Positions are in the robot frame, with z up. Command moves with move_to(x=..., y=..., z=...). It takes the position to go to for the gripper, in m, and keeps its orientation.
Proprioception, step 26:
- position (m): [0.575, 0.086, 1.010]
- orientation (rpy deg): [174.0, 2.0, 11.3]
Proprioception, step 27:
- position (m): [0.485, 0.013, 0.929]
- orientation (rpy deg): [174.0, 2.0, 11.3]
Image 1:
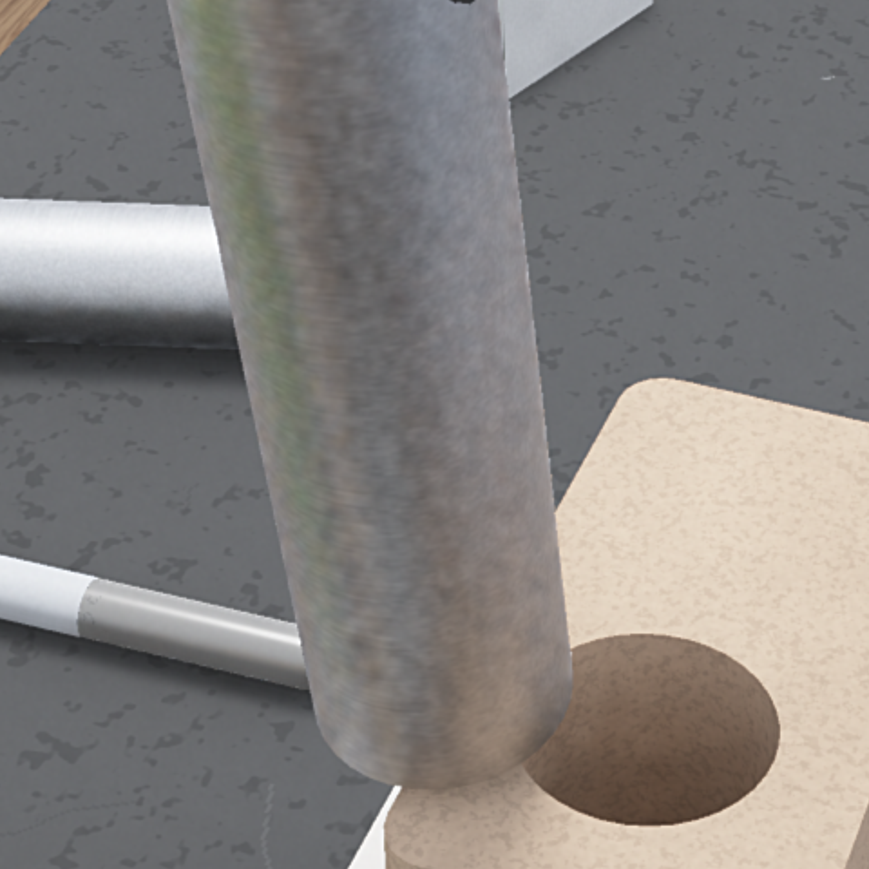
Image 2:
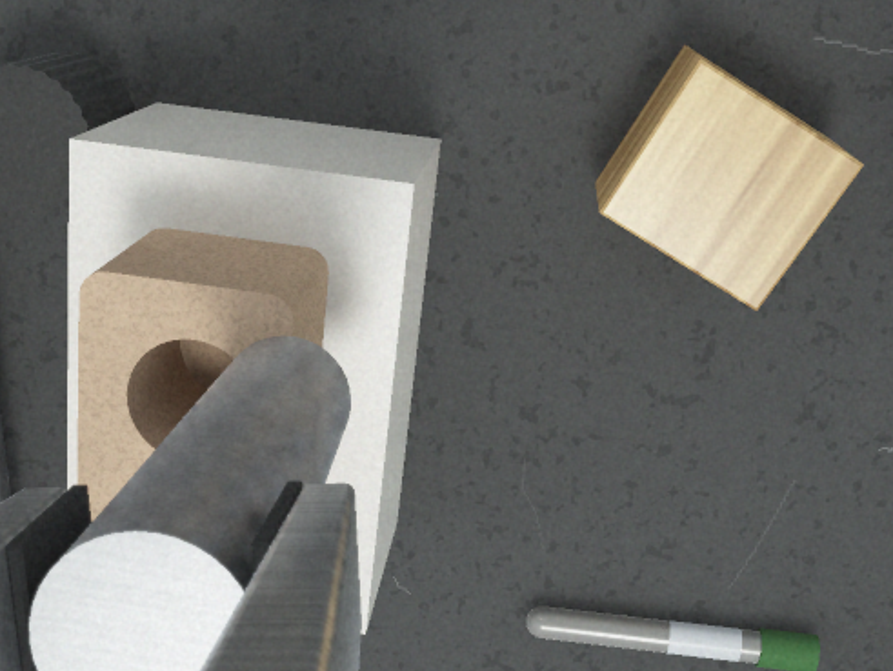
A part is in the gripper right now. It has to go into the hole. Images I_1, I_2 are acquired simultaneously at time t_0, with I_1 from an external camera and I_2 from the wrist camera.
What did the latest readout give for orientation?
[174.0, 2.0, 11.3]

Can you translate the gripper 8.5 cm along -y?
move_to(x=0.485, y=-0.072, z=0.929)

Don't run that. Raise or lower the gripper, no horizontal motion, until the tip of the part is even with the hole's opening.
move_to(x=0.485, y=0.013, z=0.926)
